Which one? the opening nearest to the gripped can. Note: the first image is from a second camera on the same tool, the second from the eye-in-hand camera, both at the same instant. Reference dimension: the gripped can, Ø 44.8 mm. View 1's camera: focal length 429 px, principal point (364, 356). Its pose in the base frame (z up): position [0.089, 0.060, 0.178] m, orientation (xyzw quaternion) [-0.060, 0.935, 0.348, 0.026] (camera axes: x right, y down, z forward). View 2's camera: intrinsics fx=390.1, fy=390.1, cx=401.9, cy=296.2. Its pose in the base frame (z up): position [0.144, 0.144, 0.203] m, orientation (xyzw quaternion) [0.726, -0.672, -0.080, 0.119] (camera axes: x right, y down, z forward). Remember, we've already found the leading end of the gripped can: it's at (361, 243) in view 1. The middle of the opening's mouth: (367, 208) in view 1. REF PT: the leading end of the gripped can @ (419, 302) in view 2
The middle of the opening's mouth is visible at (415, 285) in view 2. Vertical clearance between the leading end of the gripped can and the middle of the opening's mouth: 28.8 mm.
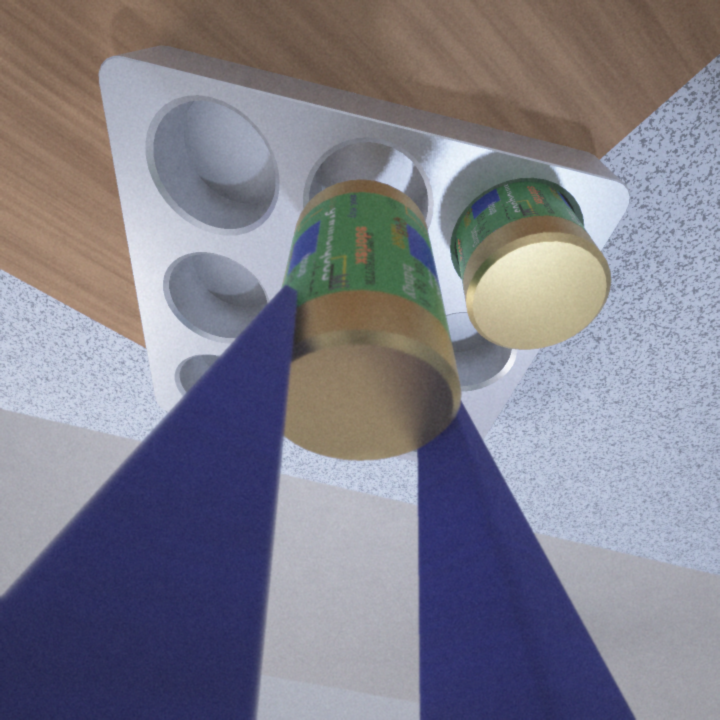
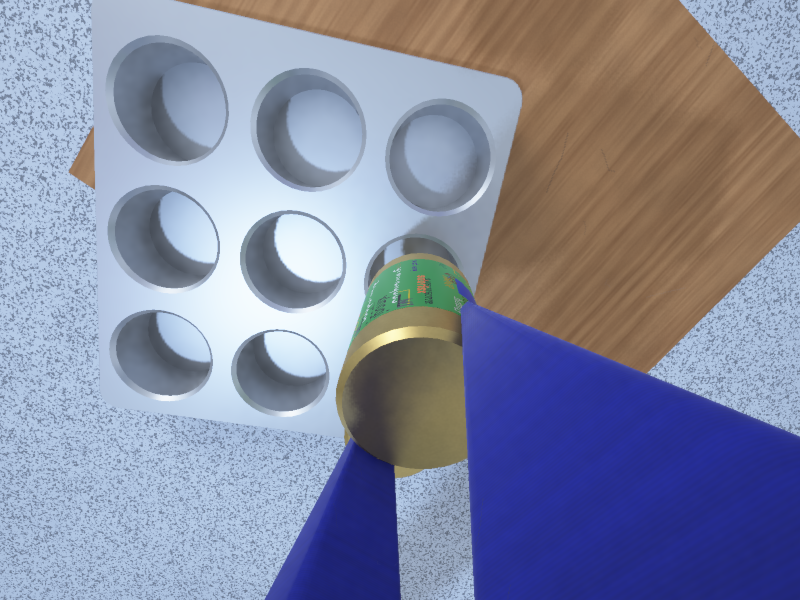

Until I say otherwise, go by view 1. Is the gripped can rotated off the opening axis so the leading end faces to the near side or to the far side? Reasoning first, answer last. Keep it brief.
If it were straight, the gripped can would be seen about 26° from end-on
It's seen about 30° from end-on
Its rear end leans 30 - 26 = 4° to the far side, so its leading end points to the near side
Answer: Near side
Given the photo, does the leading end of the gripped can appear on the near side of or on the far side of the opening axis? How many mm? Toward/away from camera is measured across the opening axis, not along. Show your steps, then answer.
View 1: leading end at (361, 243), opening at (367, 208)
View 2: leading end at (419, 302), opening at (415, 285)
Let g be the gap along the axis, d the offset away from view 1's camera, and s the offset to the right in view 1
s ≈ 0.4 mm
In view 1 it looks 11.1 mm out along the axis: 0.38 g + 0.93 d = 11.1
In view 2 it looks 7.8 mm out along the axis: 0.26 g - 0.45 d + 0.85 s = 7.8
Solving: g = 28.9 mm, d = 0.1 mm
Answer: Far side, 0.1 mm
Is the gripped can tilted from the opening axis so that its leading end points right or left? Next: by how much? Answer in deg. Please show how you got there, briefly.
Leading end at (361, 243)
50 mm back along its center line: (360, 345)
If it were straight, that would be at (342, 333)
The difference has a component of 20.6 px right
At about 3.97 px/mm, that's 20.6 / 3.97 = 5.2 mm
Its rear end leans asin(5.2 / 50) = 6° that way, so its leading end points left
Answer: Left, 6°
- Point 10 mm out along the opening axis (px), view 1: (365, 219)
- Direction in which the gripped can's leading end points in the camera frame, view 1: [0.00, -0.71, 0.70]
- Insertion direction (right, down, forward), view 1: [0.09, -0.65, 0.76]
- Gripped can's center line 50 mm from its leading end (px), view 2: (420, 365)
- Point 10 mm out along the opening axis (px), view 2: (416, 290)
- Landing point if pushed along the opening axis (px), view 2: (414, 285)
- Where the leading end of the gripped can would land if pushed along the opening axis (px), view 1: (368, 209)
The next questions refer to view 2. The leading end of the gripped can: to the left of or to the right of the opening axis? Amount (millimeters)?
Left, 0.5 mm
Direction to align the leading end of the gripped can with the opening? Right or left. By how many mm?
Right, 0.5 mm
